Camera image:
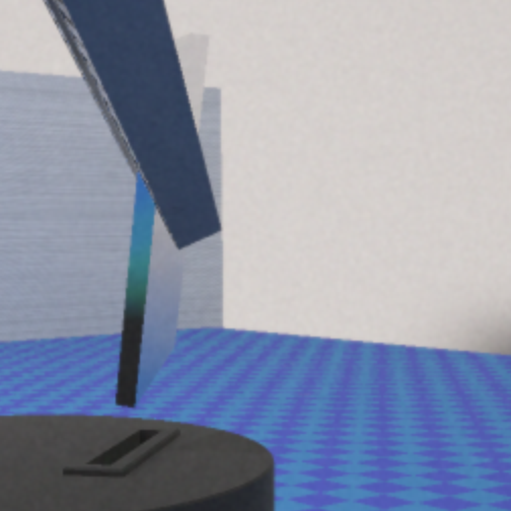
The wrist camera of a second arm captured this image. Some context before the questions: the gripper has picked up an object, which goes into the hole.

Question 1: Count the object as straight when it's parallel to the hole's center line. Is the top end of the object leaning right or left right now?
Right

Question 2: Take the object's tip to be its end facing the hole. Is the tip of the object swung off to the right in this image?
No.

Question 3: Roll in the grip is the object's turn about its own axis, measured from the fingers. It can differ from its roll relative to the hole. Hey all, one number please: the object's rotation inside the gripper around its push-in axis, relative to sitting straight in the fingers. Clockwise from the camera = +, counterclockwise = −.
23°

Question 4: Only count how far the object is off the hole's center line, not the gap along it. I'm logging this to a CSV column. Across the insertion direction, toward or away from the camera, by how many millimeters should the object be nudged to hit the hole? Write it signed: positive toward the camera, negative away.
19.0

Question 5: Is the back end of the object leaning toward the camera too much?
Yes

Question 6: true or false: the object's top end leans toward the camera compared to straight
true

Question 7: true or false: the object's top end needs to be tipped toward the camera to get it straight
false

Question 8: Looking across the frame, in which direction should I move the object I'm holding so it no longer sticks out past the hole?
To the left.

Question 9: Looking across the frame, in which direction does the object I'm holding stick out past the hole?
To the right.
